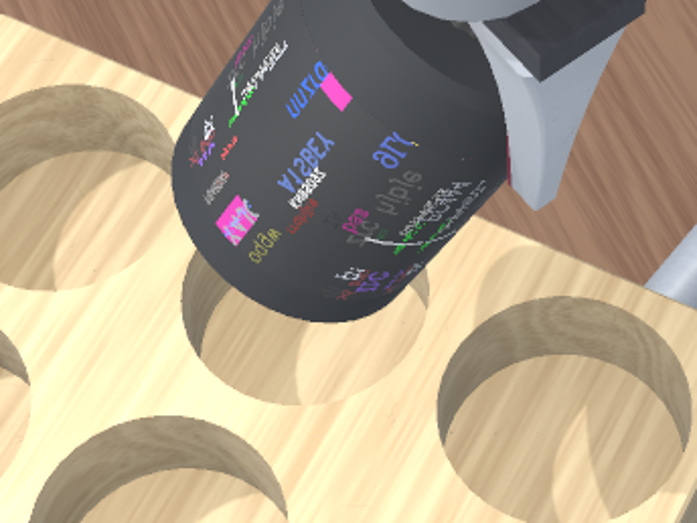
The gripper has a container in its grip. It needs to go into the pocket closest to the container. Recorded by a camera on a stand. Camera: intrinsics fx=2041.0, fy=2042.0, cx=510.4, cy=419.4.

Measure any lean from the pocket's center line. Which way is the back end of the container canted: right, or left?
It's canted right.
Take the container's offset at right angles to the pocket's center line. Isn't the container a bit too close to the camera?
Yes
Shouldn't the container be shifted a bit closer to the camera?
No
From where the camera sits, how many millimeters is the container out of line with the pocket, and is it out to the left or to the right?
1.3 mm, to the right
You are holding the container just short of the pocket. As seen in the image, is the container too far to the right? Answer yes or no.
Yes
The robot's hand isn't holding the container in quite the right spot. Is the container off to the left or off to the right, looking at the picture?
It's off to the right.
